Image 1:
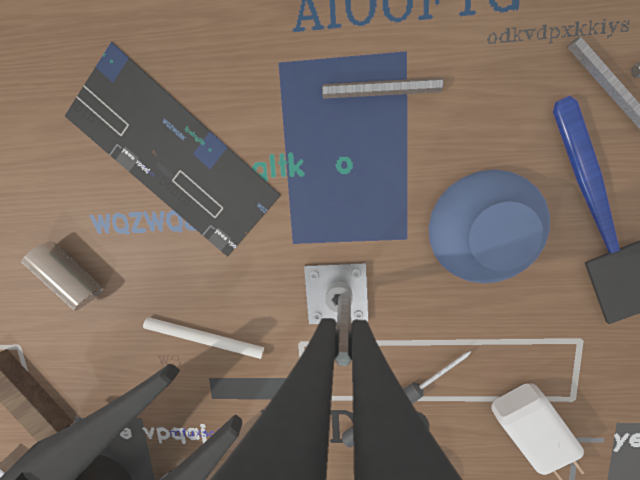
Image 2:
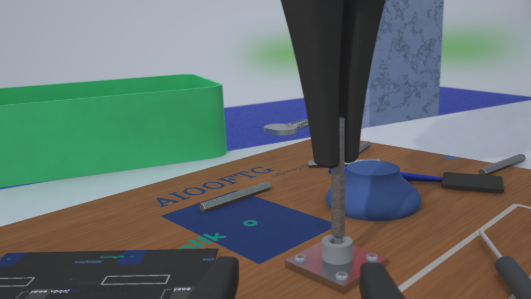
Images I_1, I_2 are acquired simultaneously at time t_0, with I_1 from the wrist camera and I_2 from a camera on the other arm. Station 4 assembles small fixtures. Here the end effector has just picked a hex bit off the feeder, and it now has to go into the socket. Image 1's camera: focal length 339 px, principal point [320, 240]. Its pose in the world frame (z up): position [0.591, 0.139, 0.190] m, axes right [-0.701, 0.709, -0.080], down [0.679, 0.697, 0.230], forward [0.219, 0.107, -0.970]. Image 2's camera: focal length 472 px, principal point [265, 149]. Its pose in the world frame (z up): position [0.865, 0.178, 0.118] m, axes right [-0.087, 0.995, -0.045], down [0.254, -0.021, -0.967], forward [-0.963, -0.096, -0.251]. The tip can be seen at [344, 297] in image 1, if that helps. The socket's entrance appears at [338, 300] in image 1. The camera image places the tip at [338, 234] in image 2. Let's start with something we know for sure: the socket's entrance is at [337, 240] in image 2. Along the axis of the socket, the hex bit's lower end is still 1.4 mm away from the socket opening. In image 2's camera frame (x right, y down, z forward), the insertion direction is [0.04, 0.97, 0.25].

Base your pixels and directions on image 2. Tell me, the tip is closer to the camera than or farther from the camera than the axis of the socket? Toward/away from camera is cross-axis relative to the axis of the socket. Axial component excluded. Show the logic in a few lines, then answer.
Image 2: tip at [338, 234], socket at [337, 240]
Image 1: tip at [344, 297], socket at [338, 300]
Let g be the gap along the axis, d the offset away from image 2's camera, and s the offset to the right in image 2
s ≈ 0.6 mm
In image 2 it looks 2.9 mm out along the axis: 0.9 g + 0.43 d = 2.9
In image 1 it looks -1.5 mm out along the axis: 0.4 g - 0.65 d + 0.65 s = -1.5
Solving: g = 1.4 mm, d = 3.8 mm
So: farther
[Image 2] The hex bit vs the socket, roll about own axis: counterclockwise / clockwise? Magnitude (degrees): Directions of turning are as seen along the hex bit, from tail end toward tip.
4° clockwise
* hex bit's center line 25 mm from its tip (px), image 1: [344, 318]
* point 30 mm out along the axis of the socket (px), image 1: [337, 325]
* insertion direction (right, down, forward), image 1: [0.08, -0.23, 0.97]
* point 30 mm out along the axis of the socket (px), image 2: [336, 183]
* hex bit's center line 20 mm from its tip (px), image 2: [337, 197]
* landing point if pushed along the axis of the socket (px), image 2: [338, 237]
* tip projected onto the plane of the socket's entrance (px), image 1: [344, 296]
